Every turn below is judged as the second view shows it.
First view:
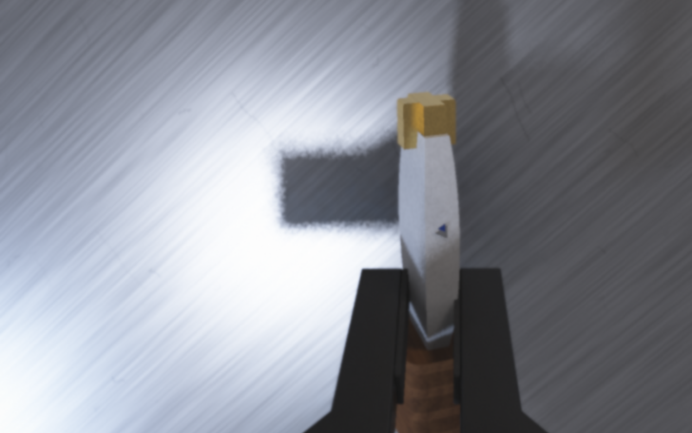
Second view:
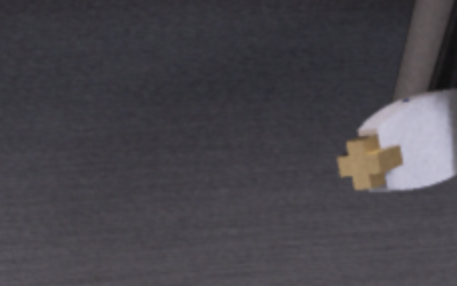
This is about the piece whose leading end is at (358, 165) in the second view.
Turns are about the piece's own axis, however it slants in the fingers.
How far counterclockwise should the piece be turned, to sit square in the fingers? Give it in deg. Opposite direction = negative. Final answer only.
-20
